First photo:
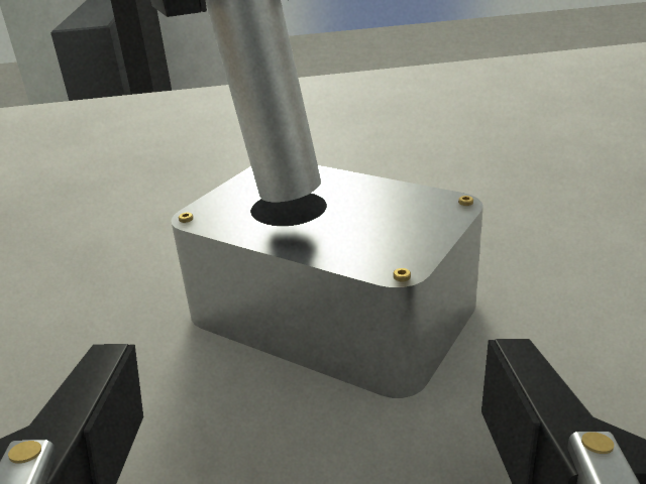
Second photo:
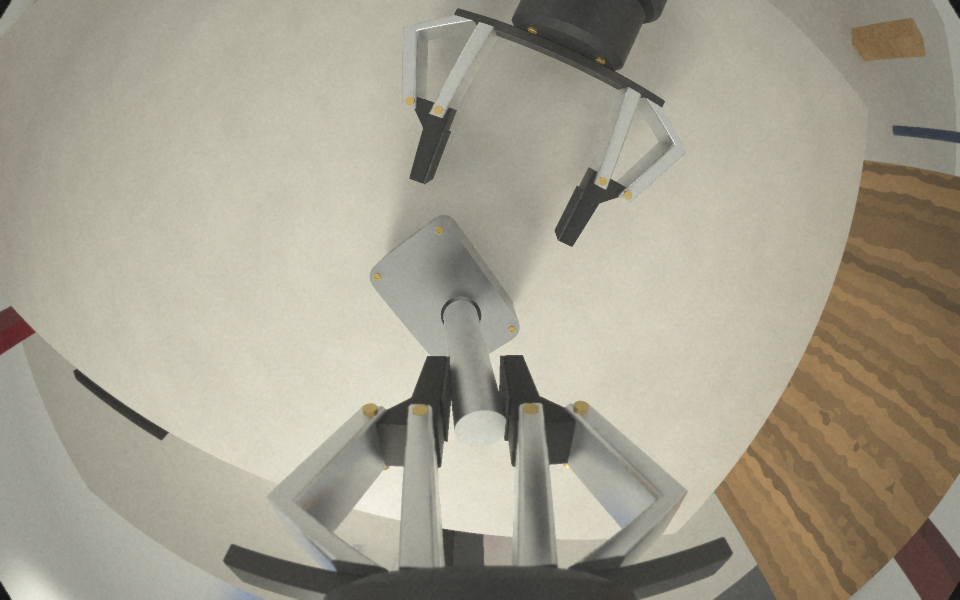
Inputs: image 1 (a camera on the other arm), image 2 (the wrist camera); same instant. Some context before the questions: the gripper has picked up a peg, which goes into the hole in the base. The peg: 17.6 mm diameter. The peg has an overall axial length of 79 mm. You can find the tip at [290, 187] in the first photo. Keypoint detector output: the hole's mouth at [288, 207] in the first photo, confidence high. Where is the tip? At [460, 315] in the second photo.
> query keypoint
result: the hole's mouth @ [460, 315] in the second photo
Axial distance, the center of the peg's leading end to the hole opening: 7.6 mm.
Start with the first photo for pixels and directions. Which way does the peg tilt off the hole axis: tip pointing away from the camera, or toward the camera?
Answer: toward

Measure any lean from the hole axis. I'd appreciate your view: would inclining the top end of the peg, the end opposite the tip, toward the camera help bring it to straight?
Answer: Yes

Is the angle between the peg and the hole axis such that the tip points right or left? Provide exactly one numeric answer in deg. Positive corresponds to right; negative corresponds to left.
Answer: 8.0

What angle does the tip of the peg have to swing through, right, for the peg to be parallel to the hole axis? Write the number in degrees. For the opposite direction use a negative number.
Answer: -8.0

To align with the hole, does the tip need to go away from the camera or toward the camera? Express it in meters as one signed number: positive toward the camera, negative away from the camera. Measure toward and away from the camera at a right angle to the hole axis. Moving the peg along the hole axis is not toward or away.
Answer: -0.0029

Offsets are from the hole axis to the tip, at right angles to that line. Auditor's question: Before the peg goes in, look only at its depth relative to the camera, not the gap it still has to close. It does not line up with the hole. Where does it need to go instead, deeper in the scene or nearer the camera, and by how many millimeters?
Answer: Deeper in the scene, 2.9 mm

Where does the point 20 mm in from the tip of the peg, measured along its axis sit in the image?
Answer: [272, 118]

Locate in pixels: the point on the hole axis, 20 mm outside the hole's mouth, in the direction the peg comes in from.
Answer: [282, 141]

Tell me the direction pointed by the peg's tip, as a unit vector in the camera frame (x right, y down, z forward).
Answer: [0.20, 0.87, 0.45]

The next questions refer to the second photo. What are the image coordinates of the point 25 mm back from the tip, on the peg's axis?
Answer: [465, 341]

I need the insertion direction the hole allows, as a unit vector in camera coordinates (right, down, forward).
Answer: [-0.02, -0.34, 0.94]

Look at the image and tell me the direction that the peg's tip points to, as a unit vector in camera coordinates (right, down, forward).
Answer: [-0.13, -0.43, 0.89]

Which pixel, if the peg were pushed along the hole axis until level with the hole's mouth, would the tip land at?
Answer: [460, 310]

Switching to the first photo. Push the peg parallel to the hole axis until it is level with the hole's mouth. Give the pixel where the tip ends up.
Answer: [292, 212]

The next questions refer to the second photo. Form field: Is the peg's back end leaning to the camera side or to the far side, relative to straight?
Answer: The back end leans 4.9° to the far side.

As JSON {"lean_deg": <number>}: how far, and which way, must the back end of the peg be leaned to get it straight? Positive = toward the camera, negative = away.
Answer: {"lean_deg": 4.9}

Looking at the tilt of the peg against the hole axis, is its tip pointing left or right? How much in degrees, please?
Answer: 7.0 deg left

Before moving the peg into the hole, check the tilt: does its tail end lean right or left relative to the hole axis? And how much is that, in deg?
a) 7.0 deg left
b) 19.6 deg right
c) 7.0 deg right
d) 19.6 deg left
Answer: c

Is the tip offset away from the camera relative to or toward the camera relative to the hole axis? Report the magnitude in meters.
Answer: 0.0031 m toward

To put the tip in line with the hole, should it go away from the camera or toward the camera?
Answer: away
